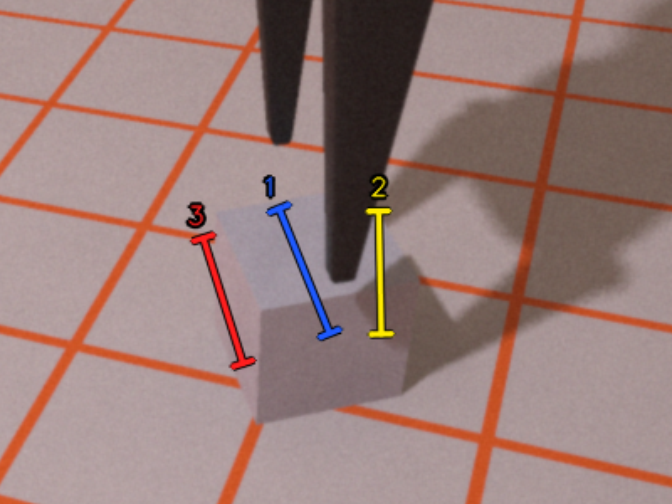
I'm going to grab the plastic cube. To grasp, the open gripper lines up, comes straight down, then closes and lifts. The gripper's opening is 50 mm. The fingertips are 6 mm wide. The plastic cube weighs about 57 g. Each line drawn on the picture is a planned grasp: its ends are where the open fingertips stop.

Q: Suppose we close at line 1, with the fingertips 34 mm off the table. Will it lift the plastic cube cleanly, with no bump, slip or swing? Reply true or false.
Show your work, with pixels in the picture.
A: Open fingertips: (279, 208) and (329, 333)
Way in: clear.
The fingers overlap it by 6 mm from their tips.
Width at the pads: 39 mm
Once gripped, the pads press on it head-on.
Weight: about 57 g
Center of mass: (309, 304), 3 mm horizontally from the middle of where it's gripped
The pads can hold that.
Answer: true
